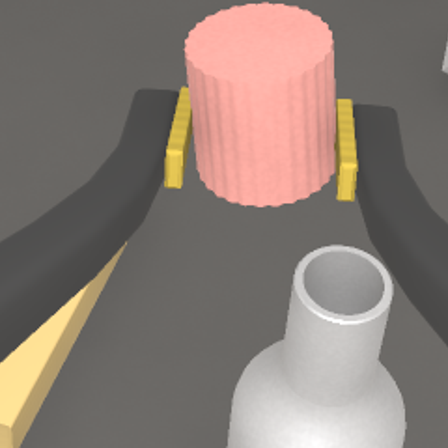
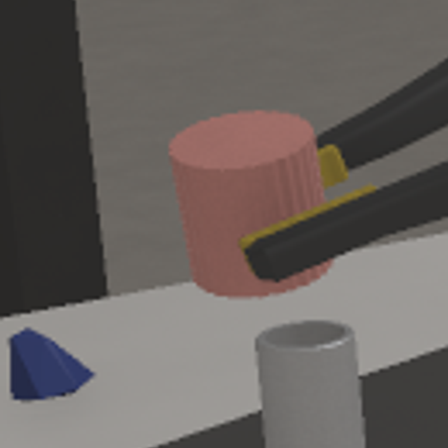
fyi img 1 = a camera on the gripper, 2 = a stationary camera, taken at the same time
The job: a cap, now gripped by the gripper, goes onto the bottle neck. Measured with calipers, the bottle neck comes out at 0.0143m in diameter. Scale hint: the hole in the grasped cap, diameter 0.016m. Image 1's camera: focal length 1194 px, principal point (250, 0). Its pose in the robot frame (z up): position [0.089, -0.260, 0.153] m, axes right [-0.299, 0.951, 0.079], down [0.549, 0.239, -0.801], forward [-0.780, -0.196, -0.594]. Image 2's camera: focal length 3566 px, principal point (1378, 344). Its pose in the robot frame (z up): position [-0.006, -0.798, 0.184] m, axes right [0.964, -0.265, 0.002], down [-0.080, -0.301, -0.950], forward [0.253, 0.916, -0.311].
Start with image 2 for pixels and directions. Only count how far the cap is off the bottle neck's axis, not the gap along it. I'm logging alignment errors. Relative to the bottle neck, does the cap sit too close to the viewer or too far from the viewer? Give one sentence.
It sits too close to the viewer.

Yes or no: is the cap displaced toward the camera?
Yes

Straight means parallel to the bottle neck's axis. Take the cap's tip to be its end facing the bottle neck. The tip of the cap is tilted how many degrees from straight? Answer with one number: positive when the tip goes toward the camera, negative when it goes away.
-9°

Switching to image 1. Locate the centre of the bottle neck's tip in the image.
(343, 282)

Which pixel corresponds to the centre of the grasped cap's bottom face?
(267, 160)

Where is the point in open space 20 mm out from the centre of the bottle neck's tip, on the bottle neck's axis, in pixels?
(362, 182)

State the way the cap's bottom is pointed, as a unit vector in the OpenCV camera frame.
[0.06, 0.86, 0.51]

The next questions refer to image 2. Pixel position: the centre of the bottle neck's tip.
(304, 334)

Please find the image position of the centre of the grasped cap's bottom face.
(263, 266)

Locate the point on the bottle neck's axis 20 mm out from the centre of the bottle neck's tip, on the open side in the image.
(292, 204)

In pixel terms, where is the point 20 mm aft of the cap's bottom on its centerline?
(241, 139)

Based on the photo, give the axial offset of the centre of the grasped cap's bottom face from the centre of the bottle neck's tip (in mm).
15.0 mm

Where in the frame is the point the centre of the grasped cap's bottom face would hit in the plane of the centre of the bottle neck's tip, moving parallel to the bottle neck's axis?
(273, 366)

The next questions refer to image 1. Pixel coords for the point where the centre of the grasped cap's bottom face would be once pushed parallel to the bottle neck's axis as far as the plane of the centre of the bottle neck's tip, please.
(258, 233)

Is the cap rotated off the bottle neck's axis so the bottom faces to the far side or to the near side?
near side

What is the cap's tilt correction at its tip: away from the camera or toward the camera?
The tip needs 5° away from the camera.

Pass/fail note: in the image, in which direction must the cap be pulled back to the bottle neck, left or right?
Right
